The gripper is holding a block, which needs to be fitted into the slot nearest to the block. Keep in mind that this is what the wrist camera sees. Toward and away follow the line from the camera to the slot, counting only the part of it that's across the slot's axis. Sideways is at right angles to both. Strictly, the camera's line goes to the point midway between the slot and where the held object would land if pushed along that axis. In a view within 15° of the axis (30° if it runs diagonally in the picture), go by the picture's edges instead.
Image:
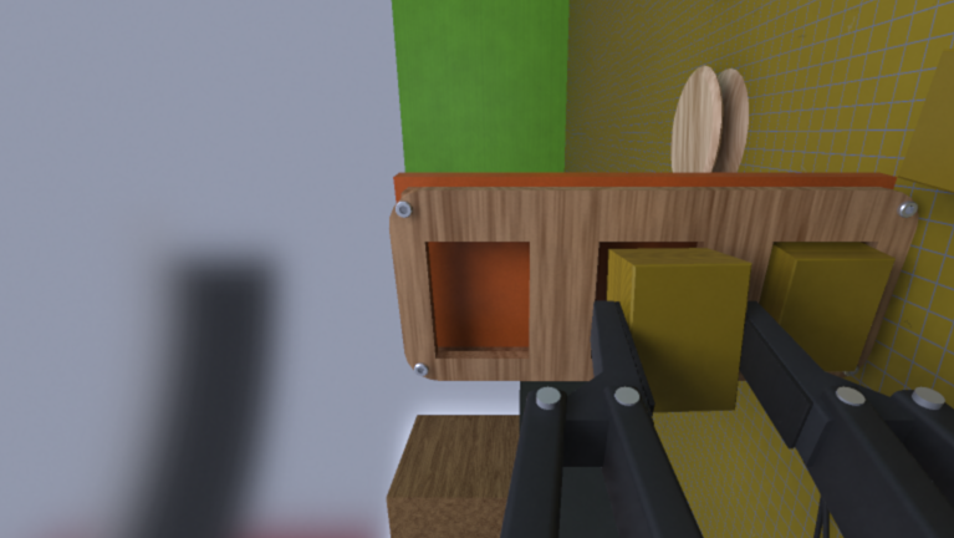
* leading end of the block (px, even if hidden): [653, 312]
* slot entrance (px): [644, 303]
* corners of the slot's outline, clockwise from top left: [599, 241], [704, 241], [684, 358], [590, 358]
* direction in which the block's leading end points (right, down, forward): [-0.05, -0.23, 0.97]
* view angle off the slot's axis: 30°
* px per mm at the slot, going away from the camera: 2.7
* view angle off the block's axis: 25°
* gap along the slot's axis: 10.9 mm
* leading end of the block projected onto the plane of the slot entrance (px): [644, 297]

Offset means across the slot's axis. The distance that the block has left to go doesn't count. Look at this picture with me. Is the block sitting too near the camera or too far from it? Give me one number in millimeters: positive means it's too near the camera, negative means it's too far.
+2.1 mm

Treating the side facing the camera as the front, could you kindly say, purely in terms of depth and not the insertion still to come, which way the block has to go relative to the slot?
Toward the back

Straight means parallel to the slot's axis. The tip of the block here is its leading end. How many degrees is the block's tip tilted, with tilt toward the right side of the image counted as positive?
-8°

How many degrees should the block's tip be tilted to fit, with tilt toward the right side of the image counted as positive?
8°

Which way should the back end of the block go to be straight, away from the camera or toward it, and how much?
Away from the camera, 8 degrees.
